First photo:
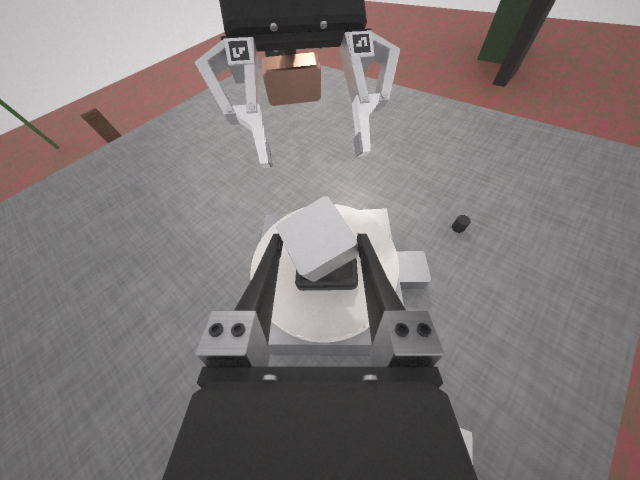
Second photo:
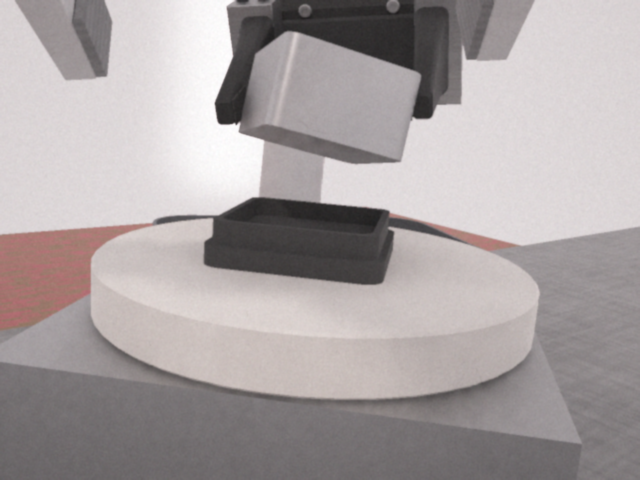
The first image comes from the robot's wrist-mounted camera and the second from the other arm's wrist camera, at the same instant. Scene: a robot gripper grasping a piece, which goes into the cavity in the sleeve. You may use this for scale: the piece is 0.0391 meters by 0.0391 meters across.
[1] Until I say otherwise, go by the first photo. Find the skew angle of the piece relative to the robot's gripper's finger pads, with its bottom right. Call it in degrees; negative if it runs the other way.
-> 13
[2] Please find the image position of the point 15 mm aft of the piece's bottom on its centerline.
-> (317, 238)
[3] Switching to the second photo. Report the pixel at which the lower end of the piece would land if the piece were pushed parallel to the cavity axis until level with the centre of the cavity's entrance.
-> (310, 212)
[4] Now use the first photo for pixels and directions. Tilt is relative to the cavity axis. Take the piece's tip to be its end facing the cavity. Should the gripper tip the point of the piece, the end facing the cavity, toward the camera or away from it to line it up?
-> Toward the camera
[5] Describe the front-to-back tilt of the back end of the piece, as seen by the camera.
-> Leaning toward the camera
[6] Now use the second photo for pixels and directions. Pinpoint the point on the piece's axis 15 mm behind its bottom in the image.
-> (327, 95)
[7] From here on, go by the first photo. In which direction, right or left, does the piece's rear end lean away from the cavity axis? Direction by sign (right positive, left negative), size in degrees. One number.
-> -9
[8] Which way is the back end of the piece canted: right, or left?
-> It's canted left.
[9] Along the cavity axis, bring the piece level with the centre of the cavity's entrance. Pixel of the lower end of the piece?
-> (325, 257)
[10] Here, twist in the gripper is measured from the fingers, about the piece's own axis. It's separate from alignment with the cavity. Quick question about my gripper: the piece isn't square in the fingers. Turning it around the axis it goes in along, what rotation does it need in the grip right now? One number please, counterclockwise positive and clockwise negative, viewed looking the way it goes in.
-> -28°
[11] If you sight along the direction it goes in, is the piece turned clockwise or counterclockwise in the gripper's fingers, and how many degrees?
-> Counterclockwise, 28 degrees
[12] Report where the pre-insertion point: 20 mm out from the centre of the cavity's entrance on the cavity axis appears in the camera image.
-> (323, 242)
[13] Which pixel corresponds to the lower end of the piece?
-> (323, 245)
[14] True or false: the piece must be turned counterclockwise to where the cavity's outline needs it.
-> False
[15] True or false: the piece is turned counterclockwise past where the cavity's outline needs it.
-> True
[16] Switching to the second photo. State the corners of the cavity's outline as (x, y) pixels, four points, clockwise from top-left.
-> (218, 219), (258, 197), (384, 209), (372, 235)
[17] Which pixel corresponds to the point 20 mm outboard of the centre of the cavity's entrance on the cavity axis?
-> (313, 144)
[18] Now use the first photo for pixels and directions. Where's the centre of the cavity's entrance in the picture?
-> (325, 255)
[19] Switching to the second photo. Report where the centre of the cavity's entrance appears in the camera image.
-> (308, 214)
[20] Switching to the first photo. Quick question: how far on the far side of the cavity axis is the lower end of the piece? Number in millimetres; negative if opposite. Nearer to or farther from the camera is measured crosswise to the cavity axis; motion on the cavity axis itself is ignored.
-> -2.2
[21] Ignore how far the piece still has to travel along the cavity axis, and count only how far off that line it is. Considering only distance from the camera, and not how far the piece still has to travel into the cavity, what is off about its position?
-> It is too close to the camera
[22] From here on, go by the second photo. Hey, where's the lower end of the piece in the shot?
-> (315, 146)
